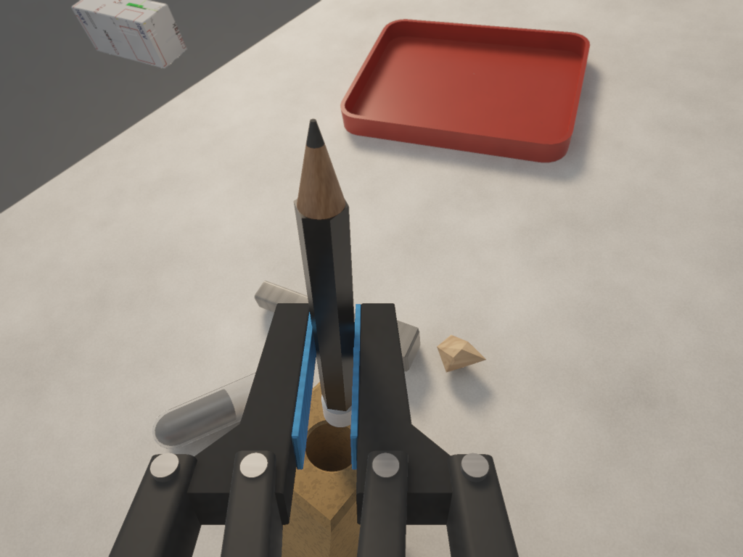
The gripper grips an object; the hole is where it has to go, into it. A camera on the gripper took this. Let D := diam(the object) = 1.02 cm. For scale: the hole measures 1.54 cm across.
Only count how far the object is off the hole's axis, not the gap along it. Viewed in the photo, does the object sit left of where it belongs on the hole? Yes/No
No

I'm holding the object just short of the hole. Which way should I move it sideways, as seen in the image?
Left.

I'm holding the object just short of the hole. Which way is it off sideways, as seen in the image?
Right.

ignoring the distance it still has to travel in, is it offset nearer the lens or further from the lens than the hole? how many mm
further from the lens, 6 mm

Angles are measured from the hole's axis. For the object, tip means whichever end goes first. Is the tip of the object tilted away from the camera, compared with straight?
Yes

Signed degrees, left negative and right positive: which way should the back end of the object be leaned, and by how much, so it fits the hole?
+5°

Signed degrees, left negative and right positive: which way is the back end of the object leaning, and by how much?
-5°

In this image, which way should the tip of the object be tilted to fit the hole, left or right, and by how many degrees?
Left, 5 degrees
